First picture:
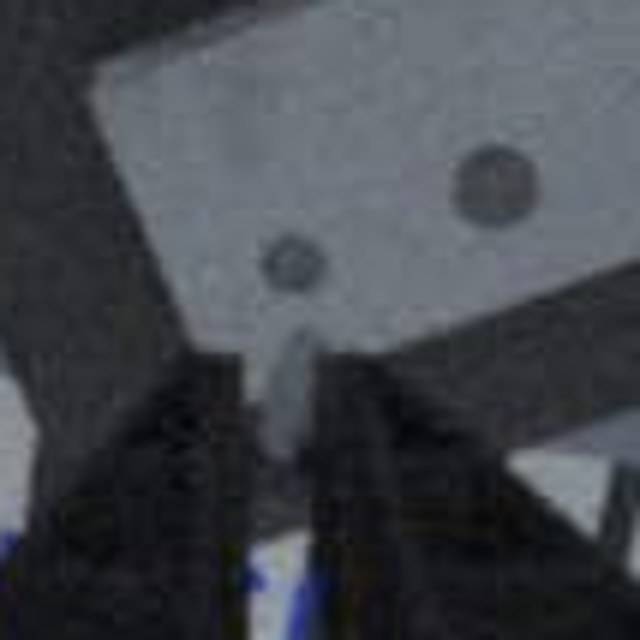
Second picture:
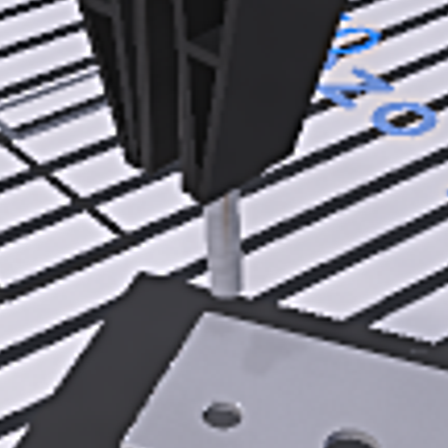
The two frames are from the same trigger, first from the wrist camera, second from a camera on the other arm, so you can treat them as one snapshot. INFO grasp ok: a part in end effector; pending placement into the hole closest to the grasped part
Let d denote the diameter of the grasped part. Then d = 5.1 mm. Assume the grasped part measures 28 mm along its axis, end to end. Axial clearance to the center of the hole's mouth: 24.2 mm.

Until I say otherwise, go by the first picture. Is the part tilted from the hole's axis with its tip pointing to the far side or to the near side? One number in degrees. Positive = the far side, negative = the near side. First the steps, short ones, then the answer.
Tip at (306, 350)
20 mm back along its center line: (284, 437)
If it were straight, that would be at (319, 448)
The difference has a component of 14.1 px to the near side
At about 11.7 px/mm, that's 14.1 / 11.7 = 1.2 mm
Its back end leans asin(1.2 / 20) = 3° that way, so its tip points to the far side
Final answer: 3

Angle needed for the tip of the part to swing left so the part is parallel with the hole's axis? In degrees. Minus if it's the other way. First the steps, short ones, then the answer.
Tip at (306, 350)
20 mm back along its center line: (284, 437)
If it were straight, that would be at (319, 448)
The difference has a component of 33.6 px left
At about 12.74 px/mm, that's 33.6 / 12.74 = 2.6 mm
Its back end leans asin(2.6 / 20) = 7° that way, so its tip points right
Final answer: 7

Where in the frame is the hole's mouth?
(293, 265)

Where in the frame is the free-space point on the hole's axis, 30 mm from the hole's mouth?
(310, 382)

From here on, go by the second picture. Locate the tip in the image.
(227, 291)

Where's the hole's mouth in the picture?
(222, 414)

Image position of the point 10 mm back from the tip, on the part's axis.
(222, 230)

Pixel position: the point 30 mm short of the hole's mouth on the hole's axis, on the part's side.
(225, 260)

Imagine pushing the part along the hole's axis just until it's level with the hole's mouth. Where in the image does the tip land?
(224, 412)

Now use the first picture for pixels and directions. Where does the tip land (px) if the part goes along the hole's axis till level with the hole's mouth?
(293, 259)
